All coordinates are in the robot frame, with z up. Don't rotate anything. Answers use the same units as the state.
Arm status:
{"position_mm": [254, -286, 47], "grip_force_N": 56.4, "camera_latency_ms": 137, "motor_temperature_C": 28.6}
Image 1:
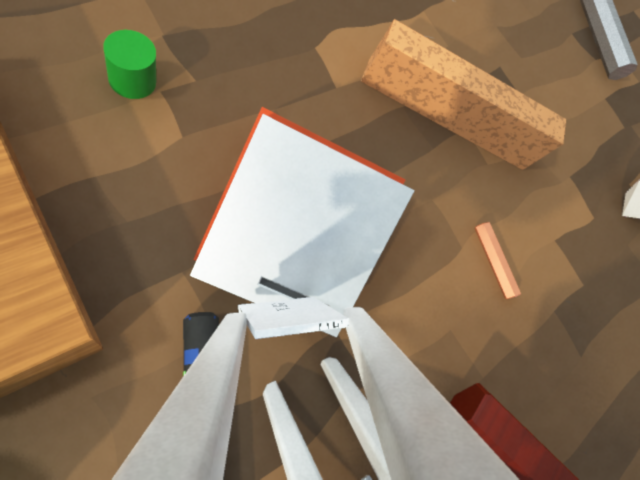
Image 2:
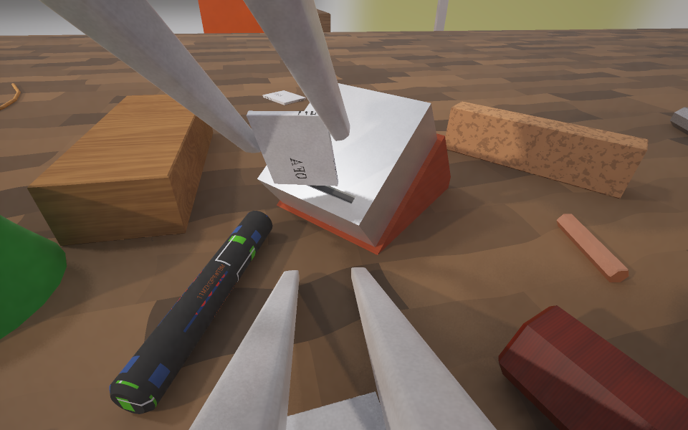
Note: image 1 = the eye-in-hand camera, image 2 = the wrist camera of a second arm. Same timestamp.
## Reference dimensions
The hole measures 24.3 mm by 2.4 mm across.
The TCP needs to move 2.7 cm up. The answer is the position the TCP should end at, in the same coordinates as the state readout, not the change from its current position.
[254, -286, 74]
